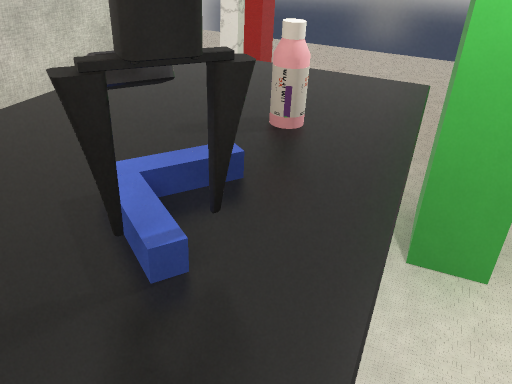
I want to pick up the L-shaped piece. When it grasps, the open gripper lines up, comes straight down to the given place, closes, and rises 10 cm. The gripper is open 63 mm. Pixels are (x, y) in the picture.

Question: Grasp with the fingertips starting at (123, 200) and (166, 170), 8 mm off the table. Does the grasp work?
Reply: No
